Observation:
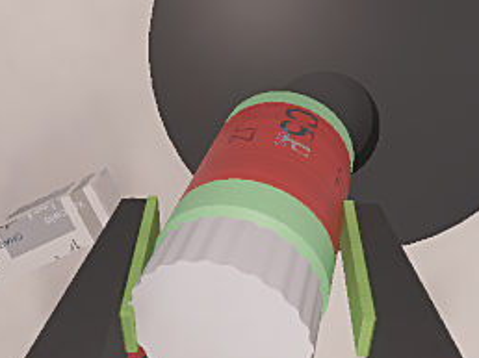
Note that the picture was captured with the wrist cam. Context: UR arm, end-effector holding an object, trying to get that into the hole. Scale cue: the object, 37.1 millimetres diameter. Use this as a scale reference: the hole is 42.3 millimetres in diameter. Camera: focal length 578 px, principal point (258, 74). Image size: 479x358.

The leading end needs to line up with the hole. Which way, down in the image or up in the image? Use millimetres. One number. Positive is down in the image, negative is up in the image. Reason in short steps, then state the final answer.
Leading end at (287, 147), hole at (323, 127)
Gap along the axis ≈ 51.0 mm
Pushed straight in, it lands at (279, 110)
Its miss has a component of 17.7 px up in the image
Scale that way ≈ 2.65 px/mm
Offset = 17.7 / 2.65 = 6.7 mm
Answer: 6.7

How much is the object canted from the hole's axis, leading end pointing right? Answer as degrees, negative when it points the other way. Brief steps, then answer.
Leading end at (287, 147)
50 mm back along its center line: (239, 276)
If it were straight, that would be at (301, 216)
The difference has a component of 61.0 px left
At about 5.01 px/mm, that's 61.0 / 5.01 = 12.2 mm
Its rear end leans asin(12.2 / 50) = 14° that way, so its leading end points right
Answer: 14

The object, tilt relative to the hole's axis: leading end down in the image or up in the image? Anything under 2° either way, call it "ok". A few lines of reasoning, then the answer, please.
Leading end at (287, 147)
50 mm back along its center line: (239, 276)
If it were straight, that would be at (301, 216)
The difference has a component of 67.4 px down in the image
At about 4.73 px/mm, that's 67.4 / 4.73 = 14.2 mm
Its rear end leans asin(14.2 / 50) = 16° that way, so its leading end points up in the image
Answer: up

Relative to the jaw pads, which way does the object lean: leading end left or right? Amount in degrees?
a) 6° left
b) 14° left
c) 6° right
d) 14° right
d
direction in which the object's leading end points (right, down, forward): [0.24, -0.42, 0.88]
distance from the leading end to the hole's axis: 17.3 mm
